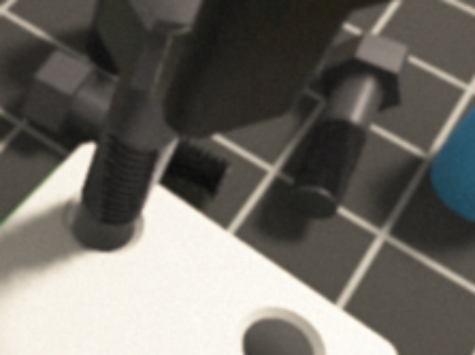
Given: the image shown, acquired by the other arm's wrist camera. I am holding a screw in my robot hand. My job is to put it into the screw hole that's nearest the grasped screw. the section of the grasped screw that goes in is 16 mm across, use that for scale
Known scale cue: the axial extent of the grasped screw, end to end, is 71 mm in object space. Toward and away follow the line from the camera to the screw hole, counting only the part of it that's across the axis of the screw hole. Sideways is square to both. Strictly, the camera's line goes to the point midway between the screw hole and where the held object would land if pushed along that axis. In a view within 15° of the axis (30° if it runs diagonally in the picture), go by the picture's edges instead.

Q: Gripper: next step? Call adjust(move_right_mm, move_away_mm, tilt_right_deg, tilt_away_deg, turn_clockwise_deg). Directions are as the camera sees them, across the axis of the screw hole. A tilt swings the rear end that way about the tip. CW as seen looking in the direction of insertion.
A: adjust(-0.5, -1.9, -2, -1, 0)
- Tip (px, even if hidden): (111, 201)
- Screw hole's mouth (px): (103, 219)
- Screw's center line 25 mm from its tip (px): (135, 141)
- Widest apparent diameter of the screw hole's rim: 68 px
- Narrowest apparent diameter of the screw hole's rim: 57 px
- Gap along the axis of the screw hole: 6.2 mm
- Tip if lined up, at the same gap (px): (107, 206)
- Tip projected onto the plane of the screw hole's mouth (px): (107, 213)
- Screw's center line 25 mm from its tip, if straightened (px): (131, 141)
